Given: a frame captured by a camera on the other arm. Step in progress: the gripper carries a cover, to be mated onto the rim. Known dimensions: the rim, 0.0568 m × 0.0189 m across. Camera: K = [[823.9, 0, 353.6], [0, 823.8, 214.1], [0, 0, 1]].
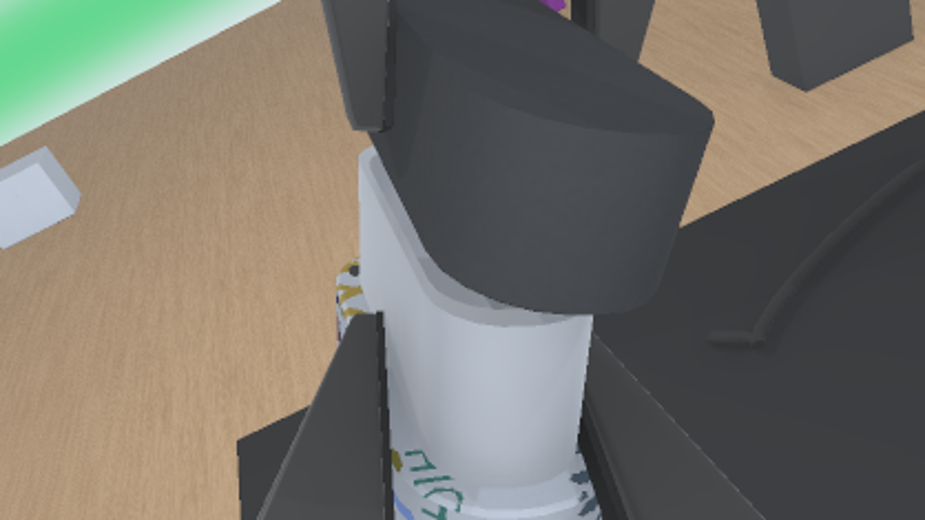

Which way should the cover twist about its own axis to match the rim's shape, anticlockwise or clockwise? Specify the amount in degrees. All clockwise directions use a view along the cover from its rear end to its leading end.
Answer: 0°
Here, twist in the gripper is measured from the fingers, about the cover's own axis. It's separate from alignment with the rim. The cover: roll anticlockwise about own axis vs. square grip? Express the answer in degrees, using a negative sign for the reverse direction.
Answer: 0
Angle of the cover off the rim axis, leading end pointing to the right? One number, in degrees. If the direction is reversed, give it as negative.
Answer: -8
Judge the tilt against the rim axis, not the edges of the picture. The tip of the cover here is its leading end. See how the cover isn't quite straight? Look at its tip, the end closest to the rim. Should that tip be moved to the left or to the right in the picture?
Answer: Right
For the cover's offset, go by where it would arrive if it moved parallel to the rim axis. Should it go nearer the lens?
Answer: No
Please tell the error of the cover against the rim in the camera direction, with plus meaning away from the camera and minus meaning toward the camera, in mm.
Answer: -8.4 mm
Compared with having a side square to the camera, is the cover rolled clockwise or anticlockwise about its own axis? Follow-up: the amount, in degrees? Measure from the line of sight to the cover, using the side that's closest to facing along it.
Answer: 22° anticlockwise
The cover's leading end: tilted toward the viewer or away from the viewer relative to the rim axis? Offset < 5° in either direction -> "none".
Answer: none
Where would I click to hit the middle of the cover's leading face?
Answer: x=476, y=172
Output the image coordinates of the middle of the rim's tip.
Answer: x=456, y=210
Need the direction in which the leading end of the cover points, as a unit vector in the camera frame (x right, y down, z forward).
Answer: [-0.13, 0.89, 0.44]
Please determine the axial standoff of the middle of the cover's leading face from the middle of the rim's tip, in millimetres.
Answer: 8.9
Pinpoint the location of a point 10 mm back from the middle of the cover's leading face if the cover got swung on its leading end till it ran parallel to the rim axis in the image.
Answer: x=480, y=89
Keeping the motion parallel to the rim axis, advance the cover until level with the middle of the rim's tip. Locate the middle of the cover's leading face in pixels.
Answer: x=472, y=239
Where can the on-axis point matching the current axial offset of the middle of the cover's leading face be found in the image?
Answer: x=459, y=146
